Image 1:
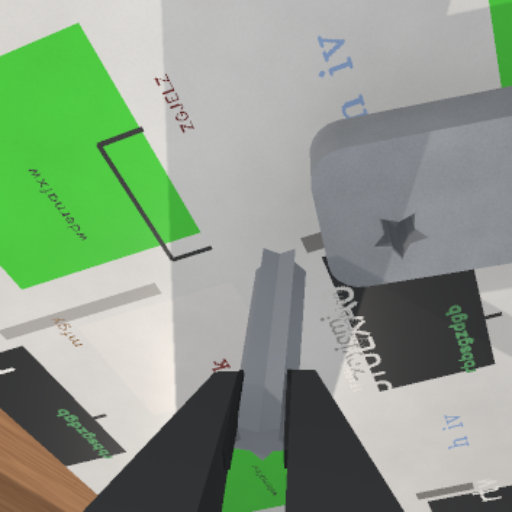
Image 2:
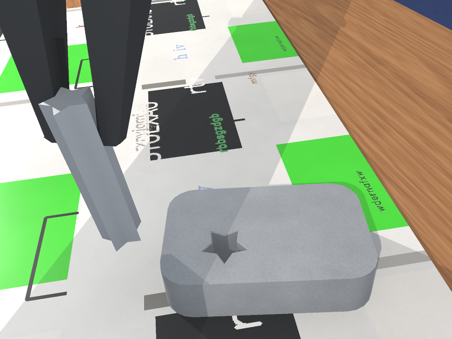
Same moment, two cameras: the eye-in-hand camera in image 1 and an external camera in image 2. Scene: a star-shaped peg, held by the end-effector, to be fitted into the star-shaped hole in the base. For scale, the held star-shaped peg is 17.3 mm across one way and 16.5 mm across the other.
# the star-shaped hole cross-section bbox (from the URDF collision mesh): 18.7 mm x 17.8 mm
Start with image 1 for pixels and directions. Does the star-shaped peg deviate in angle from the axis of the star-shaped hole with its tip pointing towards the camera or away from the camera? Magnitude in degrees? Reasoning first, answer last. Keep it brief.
Tip at (280, 264)
50 mm back along its center line: (266, 385)
If it were straight, that would be at (276, 377)
The difference has a component of 8.4 px away from the camera
At about 2.44 px/mm, that's 8.4 / 2.44 = 3.4 mm
Its tail end leans asin(3.4 / 50) = 4° that way, so its tip points towards the camera
So: towards, 4°
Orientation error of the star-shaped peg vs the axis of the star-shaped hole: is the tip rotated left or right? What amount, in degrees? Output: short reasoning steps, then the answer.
Tip at (280, 264)
50 mm back along its center line: (266, 385)
If it were straight, that would be at (276, 377)
The difference has a component of 12.1 px left
At about 3.6 px/mm, that's 12.1 / 3.6 = 3.4 mm
Its tail end leans asin(3.4 / 50) = 4° that way, so its tip points right
So: right, 4°
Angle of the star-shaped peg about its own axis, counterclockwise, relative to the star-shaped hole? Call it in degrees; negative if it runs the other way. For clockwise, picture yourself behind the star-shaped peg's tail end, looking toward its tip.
-11
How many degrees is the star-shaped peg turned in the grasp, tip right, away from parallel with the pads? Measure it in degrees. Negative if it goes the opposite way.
3
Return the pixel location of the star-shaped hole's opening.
(400, 235)
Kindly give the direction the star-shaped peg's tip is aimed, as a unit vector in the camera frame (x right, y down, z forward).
[0.05, -0.69, 0.72]
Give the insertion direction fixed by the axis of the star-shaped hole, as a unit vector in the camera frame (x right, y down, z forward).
[-0.01, -0.63, 0.77]
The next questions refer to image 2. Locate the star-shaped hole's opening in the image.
(224, 244)
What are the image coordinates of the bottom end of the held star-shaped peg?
(123, 234)
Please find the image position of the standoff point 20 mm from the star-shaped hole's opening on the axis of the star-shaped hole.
(221, 209)
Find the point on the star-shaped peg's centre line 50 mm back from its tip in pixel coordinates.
(84, 141)
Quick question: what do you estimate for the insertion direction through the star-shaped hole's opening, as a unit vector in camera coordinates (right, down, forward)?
[0.06, 0.79, 0.61]
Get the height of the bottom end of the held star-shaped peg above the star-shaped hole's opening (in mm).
7.1 mm
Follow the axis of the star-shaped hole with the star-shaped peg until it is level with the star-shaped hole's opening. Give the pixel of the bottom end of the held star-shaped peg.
(127, 245)
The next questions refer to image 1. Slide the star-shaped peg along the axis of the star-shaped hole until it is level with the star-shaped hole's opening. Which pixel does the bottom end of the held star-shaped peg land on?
(280, 252)
